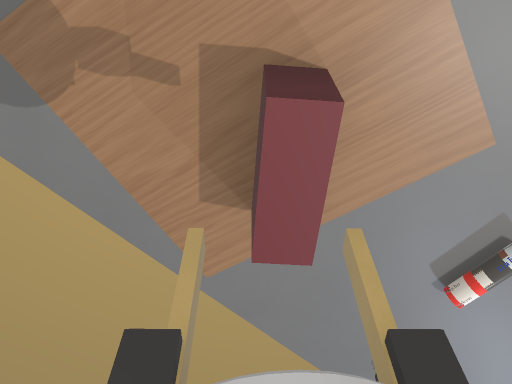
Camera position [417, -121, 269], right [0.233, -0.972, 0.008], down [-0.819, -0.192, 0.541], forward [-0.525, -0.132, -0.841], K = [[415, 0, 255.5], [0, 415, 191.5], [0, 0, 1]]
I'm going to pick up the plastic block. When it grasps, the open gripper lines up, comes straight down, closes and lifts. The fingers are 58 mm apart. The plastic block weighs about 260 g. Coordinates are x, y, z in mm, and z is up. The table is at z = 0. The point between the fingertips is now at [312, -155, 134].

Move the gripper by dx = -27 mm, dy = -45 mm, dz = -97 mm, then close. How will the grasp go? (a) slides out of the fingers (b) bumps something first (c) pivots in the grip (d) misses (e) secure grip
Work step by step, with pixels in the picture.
Open fingertips: [279, 188] and [367, 189]
Their height above the table: 38 mm
Way in: a finger hits the plastic block at [272, 200].
Answer: b

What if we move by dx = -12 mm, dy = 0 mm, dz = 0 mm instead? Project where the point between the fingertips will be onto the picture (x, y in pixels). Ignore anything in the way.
[267, 260]

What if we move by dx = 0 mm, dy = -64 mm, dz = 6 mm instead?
[420, 275]
